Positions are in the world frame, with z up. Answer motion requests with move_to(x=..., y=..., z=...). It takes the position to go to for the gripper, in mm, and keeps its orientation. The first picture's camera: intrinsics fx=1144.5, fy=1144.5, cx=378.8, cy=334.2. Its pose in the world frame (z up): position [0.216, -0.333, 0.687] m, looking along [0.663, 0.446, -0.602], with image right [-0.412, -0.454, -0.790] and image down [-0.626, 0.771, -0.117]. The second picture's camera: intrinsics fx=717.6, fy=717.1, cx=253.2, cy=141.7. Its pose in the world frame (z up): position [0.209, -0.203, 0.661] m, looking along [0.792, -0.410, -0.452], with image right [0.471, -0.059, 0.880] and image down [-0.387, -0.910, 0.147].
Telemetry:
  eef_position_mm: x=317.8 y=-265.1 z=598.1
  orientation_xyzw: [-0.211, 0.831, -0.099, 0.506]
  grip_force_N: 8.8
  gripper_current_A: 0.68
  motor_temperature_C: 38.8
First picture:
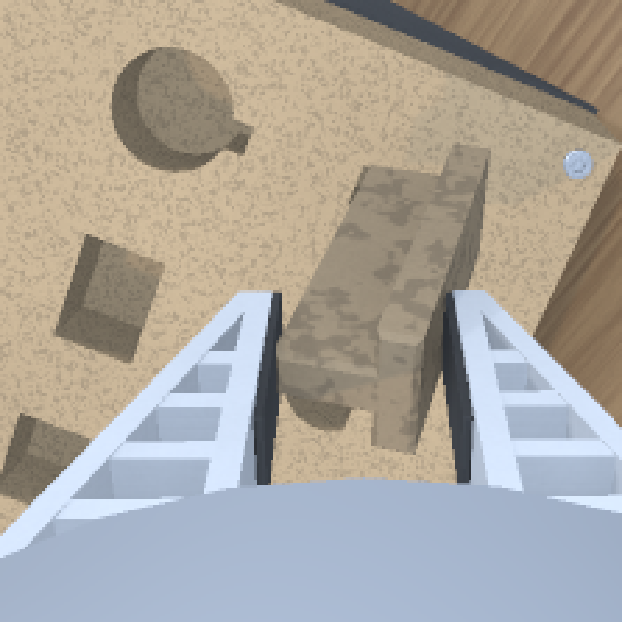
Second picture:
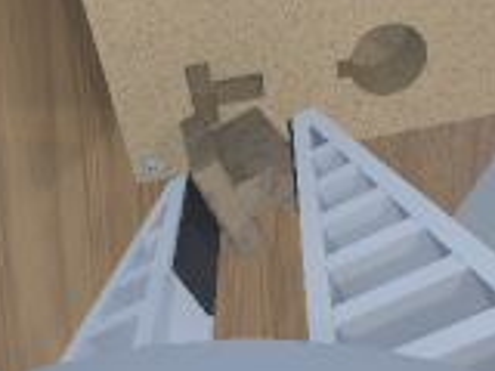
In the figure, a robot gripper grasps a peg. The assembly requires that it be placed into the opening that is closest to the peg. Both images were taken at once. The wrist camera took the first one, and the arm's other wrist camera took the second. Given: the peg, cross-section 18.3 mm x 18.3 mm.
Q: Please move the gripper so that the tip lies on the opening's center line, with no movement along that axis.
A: move_to(x=317.5, y=-259.2, z=599.3)
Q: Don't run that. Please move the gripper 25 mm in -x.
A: move_to(x=292.8, y=-265.1, z=598.1)
